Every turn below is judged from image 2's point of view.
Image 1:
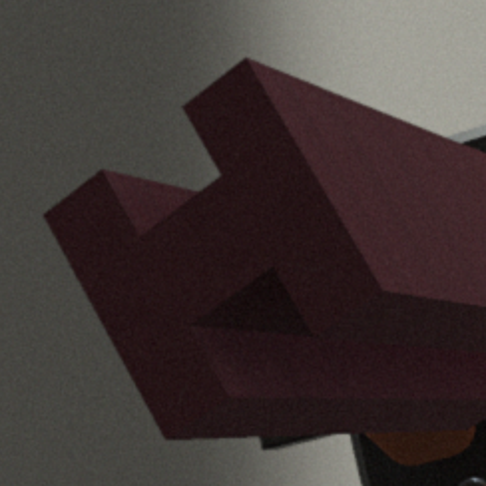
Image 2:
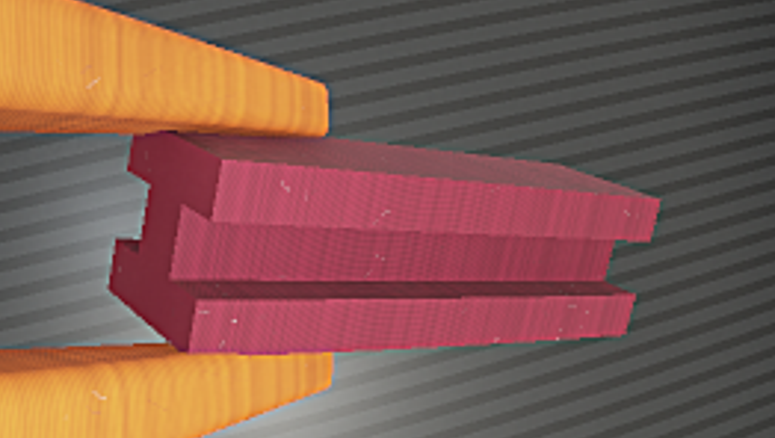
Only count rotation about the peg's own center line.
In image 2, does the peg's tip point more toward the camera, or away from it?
away
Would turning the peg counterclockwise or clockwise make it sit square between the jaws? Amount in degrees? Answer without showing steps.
counterclockwise, 17.7 degrees
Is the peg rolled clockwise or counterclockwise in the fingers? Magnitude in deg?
clockwise, 17.7 degrees
